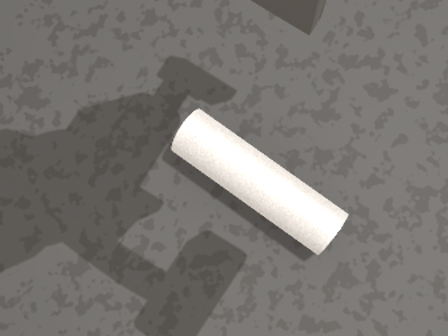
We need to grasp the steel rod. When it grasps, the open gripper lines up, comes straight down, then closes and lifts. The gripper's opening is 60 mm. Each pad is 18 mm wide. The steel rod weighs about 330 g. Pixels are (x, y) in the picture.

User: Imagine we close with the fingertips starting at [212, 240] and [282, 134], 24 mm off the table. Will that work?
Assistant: No.
